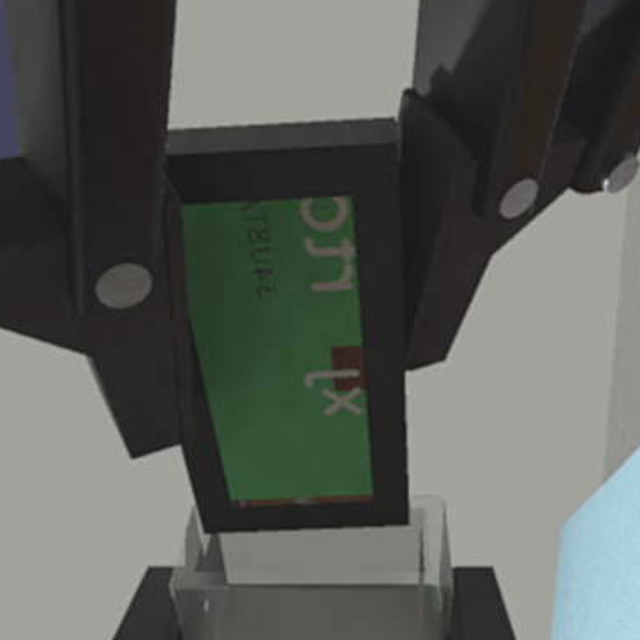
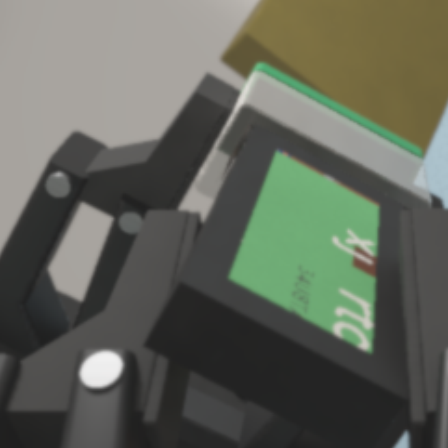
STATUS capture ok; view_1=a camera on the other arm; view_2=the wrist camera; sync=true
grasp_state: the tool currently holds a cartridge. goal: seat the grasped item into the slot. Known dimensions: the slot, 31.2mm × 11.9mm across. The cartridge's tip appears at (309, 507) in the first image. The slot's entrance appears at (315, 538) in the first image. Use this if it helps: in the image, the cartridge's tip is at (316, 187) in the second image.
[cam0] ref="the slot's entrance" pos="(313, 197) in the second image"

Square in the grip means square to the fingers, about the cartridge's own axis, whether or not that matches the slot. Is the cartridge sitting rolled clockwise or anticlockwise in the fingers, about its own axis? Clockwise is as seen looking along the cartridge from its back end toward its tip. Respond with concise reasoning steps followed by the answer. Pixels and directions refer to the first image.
Across its tip, its midline runs from (209, 511) to (409, 502)
Square in the fingers, that would run from (215, 546) to (394, 471)
So it's rolled about 31° clockwise
Answer: clockwise
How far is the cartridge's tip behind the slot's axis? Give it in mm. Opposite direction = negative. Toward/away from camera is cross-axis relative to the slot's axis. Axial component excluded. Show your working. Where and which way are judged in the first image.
The first image: tip at (309, 507), slot at (315, 538)
The second image: tip at (316, 187), slot at (313, 197)
Let g be the gap along the axis, d the offset away from the first image's camera, and s the offset to the right in the first image
s ≈ -0.6 mm
In the first image it looks 4.6 mm out along the axis: 0.73 g + 0.69 d = 4.6
In the second image it looks -1.7 mm out along the axis: 0.45 g - 0.86 d + 0.25 s = -1.7
Solving: g = 3.1 mm, d = 3.4 mm
Answer: 3.4
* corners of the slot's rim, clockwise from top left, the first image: (215, 510), (421, 510), (425, 568), (200, 568)
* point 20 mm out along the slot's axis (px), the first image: (307, 424)
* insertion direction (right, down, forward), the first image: [0.00, 0.78, 0.62]
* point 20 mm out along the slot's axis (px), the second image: (306, 255)
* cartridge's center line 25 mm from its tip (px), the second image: (300, 259)
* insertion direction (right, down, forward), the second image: [0.02, -0.33, 0.94]
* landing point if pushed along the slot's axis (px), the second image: (317, 179)
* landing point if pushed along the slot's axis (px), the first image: (310, 522)
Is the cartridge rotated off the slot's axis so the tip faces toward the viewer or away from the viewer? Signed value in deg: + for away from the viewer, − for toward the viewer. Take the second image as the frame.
1
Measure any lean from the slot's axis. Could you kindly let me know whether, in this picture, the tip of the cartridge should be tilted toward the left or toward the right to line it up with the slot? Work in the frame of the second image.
The tip should be tilted toward the left.
